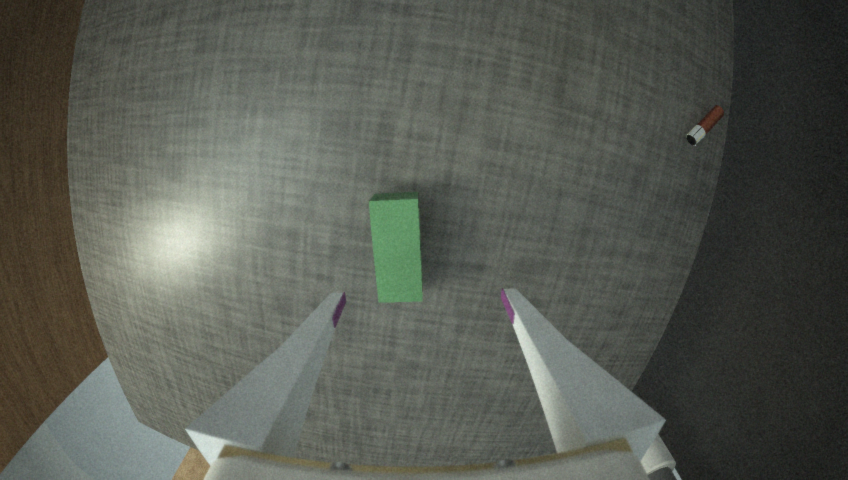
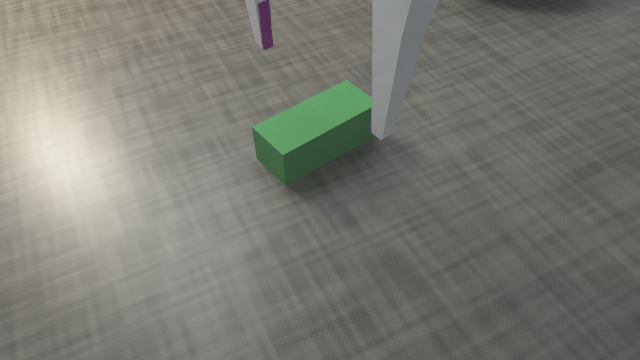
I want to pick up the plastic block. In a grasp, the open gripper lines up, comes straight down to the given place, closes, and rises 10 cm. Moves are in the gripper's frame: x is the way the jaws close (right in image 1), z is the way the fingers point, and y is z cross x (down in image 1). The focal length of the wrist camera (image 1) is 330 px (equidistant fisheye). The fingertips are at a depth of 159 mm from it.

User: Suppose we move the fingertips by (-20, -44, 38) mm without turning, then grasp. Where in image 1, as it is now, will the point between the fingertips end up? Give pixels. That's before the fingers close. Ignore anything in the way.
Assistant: (385, 193)

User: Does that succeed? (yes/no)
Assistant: no
